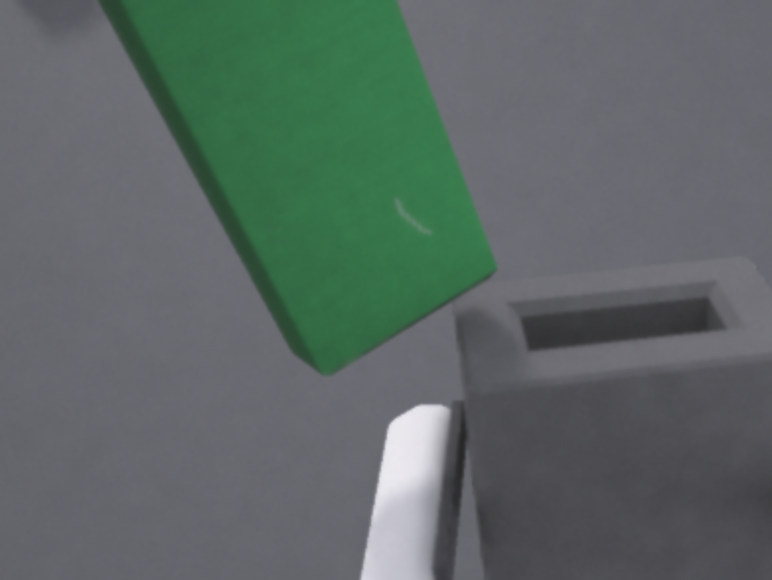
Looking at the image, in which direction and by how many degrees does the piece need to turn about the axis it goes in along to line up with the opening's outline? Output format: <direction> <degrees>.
clockwise 27

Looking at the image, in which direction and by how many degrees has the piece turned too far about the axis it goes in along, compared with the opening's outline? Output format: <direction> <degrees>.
counterclockwise 27

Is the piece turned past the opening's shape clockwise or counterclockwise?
counterclockwise

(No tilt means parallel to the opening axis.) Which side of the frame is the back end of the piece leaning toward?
Left

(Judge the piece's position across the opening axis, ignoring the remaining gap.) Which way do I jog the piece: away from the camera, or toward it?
away

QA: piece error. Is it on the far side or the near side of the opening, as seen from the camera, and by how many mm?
Near side, 1.8 mm

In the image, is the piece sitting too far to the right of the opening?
No

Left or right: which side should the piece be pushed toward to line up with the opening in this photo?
right
